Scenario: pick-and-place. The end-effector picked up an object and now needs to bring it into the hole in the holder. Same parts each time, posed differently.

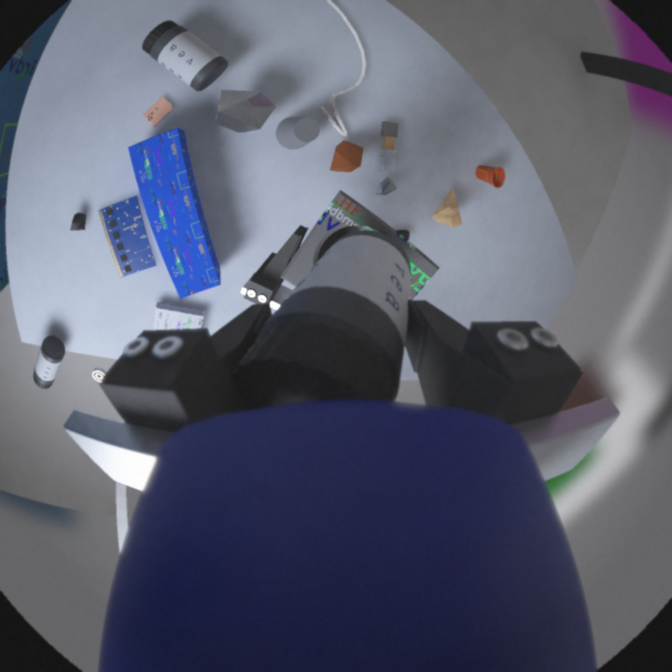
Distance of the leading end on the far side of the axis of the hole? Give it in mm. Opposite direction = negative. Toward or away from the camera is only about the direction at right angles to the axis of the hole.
-2.0

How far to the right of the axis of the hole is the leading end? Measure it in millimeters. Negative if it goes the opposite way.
4.6

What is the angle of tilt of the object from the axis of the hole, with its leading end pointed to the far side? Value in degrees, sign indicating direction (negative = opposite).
-2.4
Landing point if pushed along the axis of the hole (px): (363,259)
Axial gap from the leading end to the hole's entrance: 21.7 mm

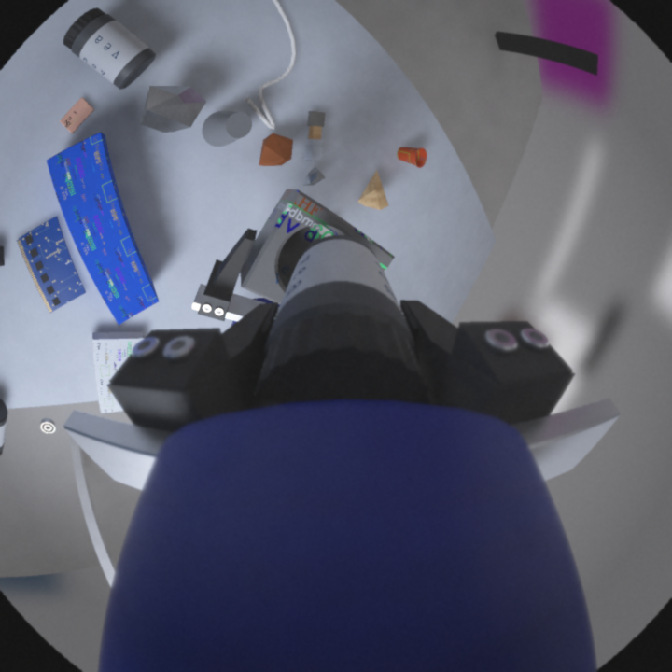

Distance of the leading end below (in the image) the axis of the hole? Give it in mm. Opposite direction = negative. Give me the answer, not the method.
-0.9

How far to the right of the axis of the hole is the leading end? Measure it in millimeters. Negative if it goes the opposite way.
3.7

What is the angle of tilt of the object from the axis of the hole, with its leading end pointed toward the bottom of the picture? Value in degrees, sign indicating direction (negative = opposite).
-0.7
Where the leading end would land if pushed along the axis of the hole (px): (325,262)
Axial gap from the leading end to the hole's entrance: 21.6 mm
